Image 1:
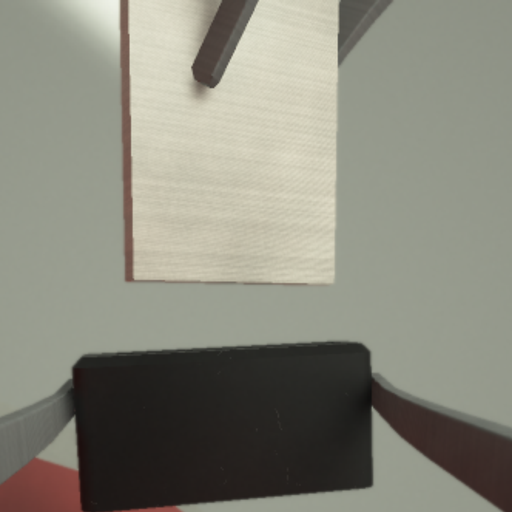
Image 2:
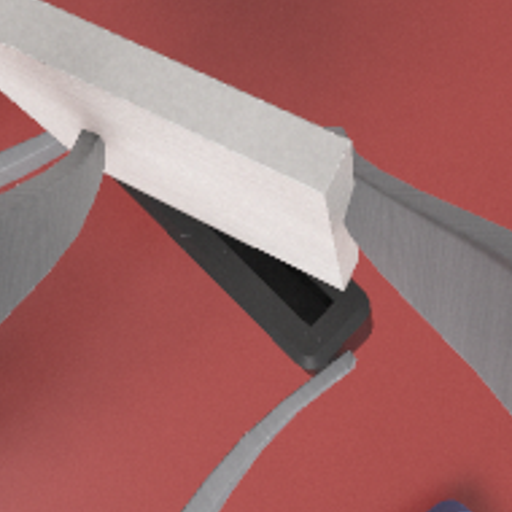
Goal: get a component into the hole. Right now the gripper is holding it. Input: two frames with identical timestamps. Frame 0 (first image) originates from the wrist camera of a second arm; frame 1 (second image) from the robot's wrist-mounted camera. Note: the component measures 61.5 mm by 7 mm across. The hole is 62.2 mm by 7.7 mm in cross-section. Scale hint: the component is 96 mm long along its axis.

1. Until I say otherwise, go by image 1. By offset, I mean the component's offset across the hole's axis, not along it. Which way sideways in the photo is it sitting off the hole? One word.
right

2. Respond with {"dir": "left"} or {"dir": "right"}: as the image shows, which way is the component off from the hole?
{"dir": "right"}

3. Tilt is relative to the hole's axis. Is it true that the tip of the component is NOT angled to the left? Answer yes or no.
no

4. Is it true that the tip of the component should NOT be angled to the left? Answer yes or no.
yes
